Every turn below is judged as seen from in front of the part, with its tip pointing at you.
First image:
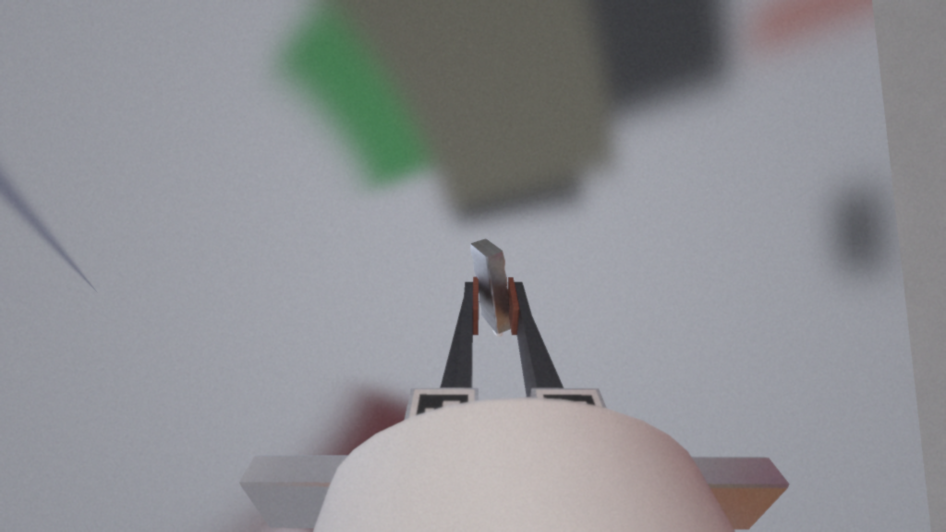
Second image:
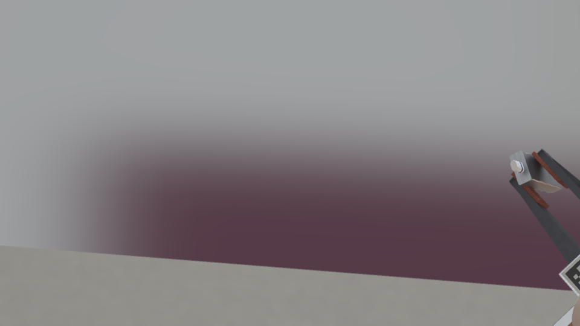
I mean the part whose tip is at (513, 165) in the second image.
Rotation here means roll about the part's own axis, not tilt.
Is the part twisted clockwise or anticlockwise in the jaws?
clockwise
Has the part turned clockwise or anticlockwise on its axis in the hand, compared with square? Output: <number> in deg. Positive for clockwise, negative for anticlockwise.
23.7
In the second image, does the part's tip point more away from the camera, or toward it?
toward
